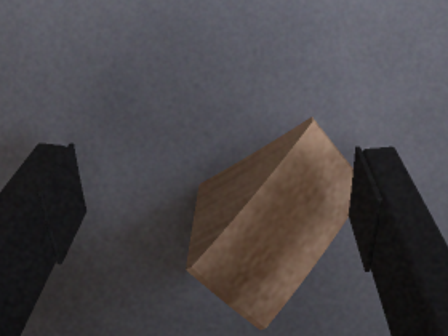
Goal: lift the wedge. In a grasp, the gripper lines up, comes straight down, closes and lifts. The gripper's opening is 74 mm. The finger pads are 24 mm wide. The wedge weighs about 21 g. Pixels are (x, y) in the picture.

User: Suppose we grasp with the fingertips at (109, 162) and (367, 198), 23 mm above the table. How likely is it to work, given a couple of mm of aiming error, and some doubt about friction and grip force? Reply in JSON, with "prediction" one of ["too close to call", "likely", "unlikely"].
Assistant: {"prediction": "unlikely"}
